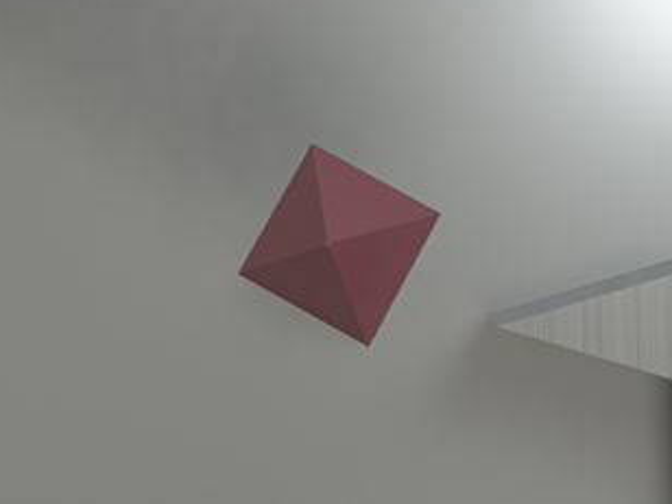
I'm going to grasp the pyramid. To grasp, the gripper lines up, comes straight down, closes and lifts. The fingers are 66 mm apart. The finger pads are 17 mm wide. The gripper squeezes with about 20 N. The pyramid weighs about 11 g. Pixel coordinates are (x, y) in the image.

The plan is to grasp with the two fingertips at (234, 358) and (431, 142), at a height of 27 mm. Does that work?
No.
